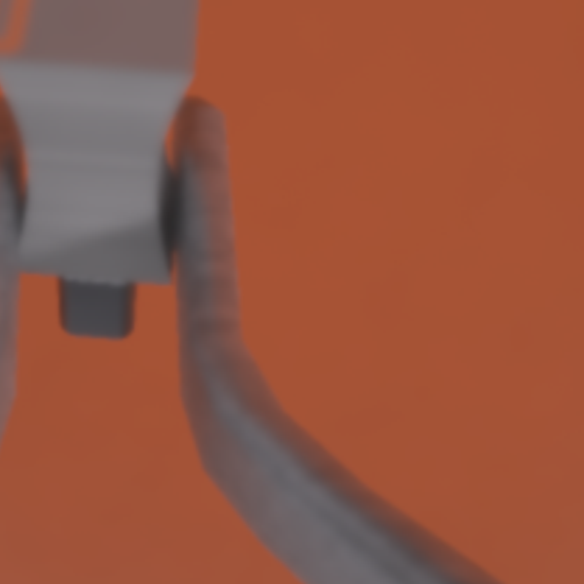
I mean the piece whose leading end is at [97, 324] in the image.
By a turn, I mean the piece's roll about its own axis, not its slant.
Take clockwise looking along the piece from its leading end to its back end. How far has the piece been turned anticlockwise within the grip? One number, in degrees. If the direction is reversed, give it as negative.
5.7

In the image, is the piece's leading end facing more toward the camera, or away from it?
Away
